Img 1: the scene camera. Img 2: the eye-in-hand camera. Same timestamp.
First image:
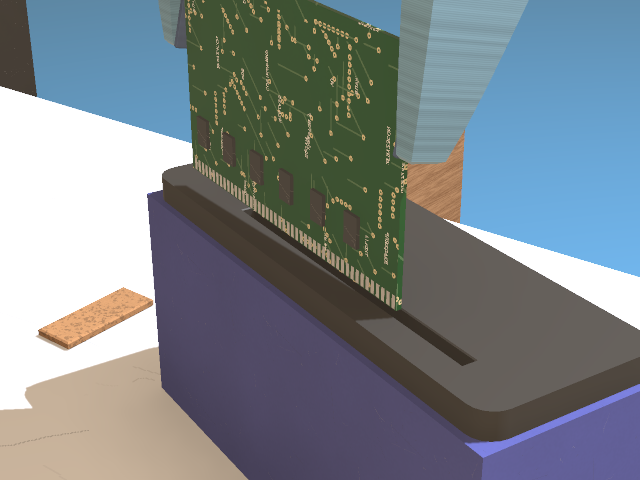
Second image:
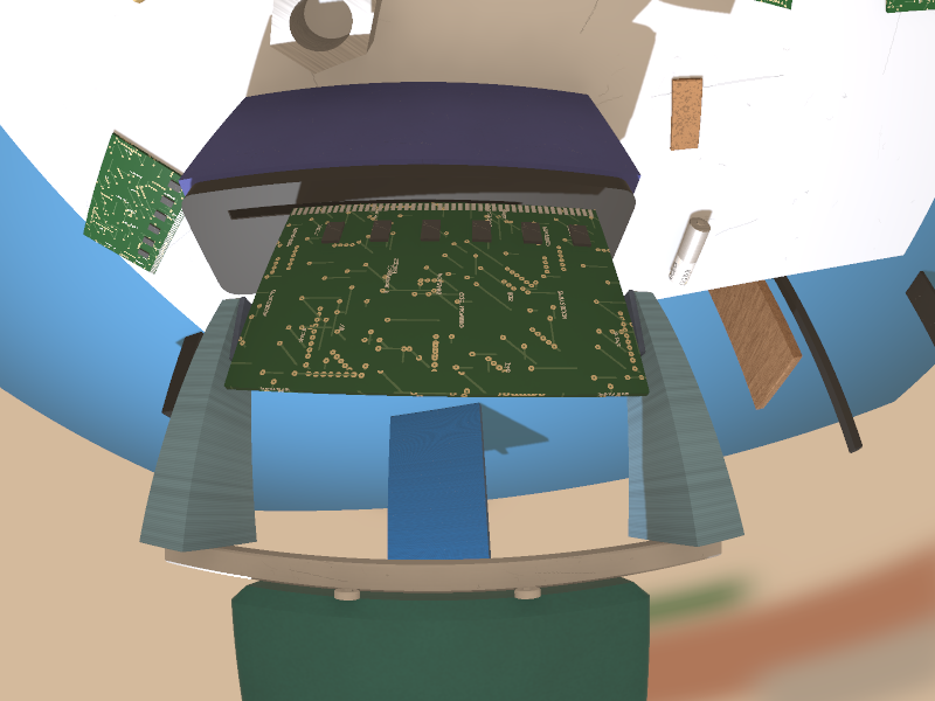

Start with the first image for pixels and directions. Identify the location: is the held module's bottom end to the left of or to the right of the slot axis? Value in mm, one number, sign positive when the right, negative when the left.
-14.9
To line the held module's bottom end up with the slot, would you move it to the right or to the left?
Right
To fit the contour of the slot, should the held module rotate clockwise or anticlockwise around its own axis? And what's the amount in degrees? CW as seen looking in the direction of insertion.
2 deg clockwise
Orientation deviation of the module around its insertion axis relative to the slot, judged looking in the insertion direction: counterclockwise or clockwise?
counterclockwise
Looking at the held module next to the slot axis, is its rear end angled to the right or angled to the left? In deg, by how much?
0 deg
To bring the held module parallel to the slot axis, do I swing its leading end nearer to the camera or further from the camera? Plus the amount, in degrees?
3 deg nearer
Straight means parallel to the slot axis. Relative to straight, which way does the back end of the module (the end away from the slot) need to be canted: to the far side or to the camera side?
Far side
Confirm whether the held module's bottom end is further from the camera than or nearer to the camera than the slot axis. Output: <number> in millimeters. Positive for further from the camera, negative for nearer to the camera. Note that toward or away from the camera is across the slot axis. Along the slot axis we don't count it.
18.2
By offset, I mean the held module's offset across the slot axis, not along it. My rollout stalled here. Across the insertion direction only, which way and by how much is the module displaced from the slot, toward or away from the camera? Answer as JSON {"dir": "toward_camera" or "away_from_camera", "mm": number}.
{"dir": "away_from_camera", "mm": 18.2}
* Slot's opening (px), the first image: [344, 275]
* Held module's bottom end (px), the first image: [285, 230]
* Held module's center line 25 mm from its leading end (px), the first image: [284, 142]
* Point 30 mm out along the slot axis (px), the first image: [345, 163]
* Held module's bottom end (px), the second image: [442, 204]
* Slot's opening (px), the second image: [367, 205]
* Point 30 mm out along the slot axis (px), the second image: [355, 273]
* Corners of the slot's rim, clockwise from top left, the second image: [229, 210], [520, 202], [518, 211], [232, 219]
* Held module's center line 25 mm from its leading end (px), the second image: [438, 260]
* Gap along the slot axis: 3.7 mm
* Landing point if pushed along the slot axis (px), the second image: [442, 197]
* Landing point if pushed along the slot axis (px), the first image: [285, 243]
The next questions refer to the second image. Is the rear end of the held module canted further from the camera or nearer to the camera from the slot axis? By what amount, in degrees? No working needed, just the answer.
1 deg nearer
